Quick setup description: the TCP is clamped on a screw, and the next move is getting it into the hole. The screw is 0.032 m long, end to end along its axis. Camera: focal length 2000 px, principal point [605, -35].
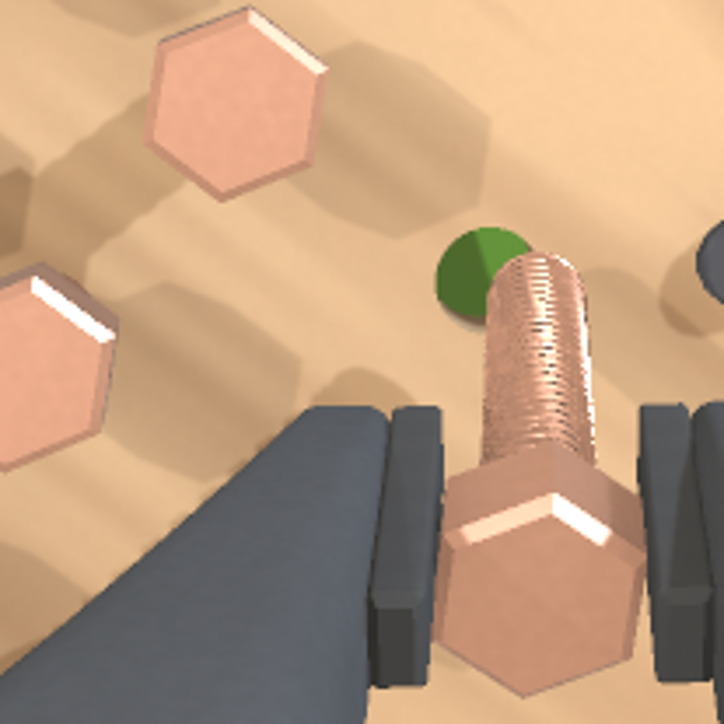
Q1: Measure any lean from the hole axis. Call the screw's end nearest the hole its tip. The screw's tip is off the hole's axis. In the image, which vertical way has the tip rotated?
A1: Up
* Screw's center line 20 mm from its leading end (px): [537, 469]
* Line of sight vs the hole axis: 13 degrees
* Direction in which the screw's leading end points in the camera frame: [-0.03, -0.28, 0.96]
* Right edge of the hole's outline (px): [542, 279]
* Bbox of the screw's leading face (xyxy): [489, 250, 585, 338]
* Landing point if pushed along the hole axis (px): [524, 278]
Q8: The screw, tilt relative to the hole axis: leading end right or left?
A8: Right
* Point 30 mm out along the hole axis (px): [564, 395]
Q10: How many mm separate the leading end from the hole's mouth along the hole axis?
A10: Can't tell exactly from nearly end-on: about 0 to 10 mm. A side view would help.
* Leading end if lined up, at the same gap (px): [499, 297]
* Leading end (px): [537, 294]
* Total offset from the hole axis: 2.3 mm
